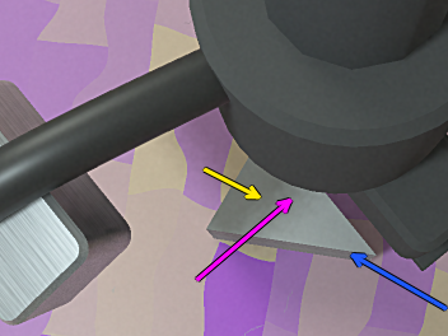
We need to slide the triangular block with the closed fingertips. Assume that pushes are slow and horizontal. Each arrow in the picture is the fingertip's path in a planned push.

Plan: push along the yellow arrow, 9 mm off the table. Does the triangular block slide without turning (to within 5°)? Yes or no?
Yes
